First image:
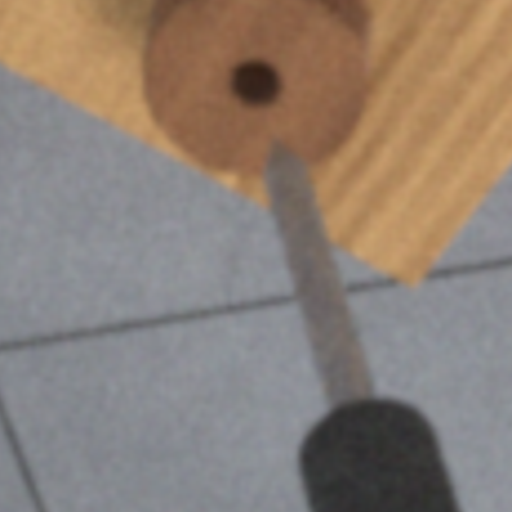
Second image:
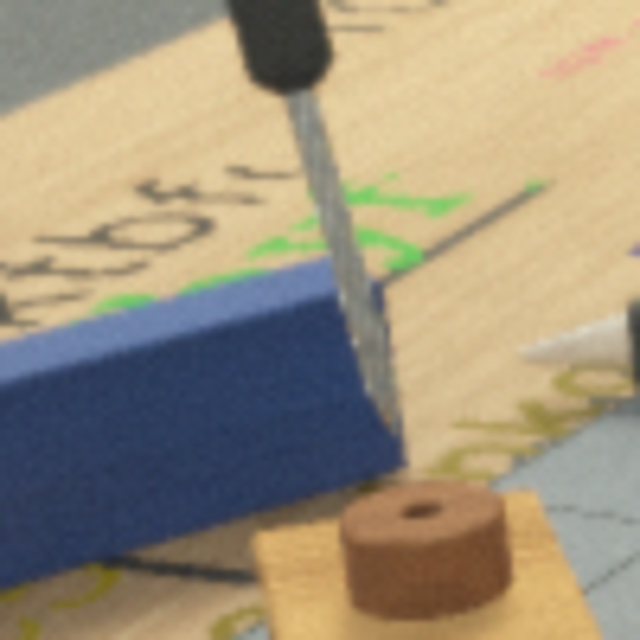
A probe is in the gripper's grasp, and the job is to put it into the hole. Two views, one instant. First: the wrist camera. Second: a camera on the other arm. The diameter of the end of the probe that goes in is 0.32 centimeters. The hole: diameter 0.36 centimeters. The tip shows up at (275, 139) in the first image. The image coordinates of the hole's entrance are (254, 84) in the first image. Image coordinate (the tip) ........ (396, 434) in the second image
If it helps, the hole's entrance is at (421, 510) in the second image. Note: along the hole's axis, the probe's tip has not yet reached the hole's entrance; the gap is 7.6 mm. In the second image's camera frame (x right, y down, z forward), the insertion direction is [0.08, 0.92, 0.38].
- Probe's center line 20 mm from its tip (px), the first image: (323, 301)
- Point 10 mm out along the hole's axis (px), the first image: (243, 159)
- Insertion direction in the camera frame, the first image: [0.03, -0.65, 0.76]
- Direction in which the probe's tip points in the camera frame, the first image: [-0.19, -0.64, 0.75]
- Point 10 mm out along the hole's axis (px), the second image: (407, 414)
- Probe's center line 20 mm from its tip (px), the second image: (339, 235)
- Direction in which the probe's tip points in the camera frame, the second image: [0.24, 0.94, 0.23]
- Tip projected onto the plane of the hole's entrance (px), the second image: (406, 506)
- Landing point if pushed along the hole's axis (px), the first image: (282, 82)
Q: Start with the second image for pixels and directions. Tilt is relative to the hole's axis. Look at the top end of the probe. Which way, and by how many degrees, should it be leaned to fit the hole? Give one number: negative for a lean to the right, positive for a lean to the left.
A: -8°
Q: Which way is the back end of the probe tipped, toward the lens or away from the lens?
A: Away from the lens
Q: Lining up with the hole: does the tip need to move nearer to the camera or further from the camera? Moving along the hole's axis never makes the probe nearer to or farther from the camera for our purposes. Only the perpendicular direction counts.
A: Nearer
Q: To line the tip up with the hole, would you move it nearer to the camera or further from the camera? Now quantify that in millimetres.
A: 1.5 mm nearer
